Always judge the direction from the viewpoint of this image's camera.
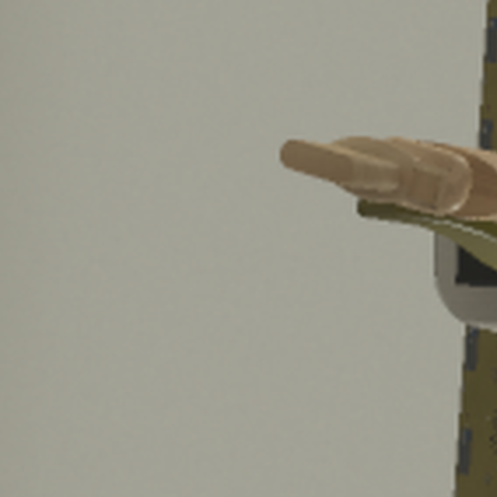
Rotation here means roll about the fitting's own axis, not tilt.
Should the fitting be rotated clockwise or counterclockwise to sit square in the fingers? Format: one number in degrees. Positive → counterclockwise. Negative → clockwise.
16
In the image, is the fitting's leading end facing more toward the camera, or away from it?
Toward
